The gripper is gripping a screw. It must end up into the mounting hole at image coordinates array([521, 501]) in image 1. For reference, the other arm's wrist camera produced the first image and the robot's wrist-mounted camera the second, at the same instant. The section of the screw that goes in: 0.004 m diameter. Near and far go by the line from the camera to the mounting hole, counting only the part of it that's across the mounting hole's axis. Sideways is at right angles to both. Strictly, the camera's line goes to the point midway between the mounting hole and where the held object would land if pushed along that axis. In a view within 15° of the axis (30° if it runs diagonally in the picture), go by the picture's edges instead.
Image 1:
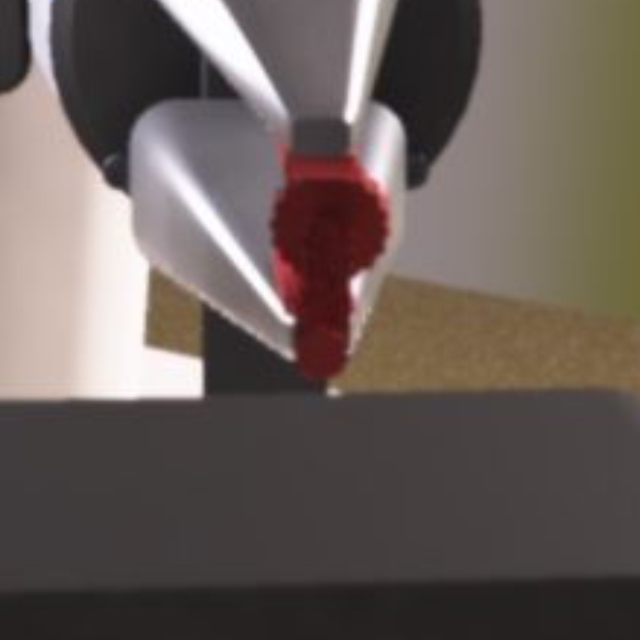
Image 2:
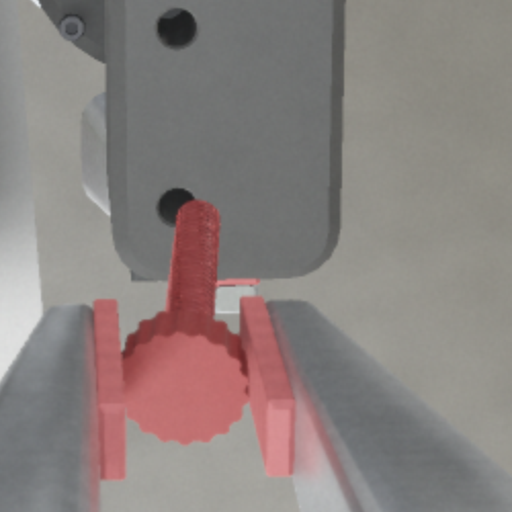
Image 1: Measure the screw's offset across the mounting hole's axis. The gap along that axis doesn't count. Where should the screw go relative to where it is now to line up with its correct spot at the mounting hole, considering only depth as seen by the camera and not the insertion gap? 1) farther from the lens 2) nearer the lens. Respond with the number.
1
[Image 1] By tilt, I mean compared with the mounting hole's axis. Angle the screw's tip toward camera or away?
toward
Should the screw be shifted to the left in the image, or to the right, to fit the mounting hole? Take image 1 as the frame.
It should be shifted to the right.
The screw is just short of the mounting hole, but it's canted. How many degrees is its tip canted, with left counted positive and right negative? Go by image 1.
+11°
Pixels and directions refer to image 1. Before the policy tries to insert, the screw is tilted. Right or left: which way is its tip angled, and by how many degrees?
Left, 11 degrees
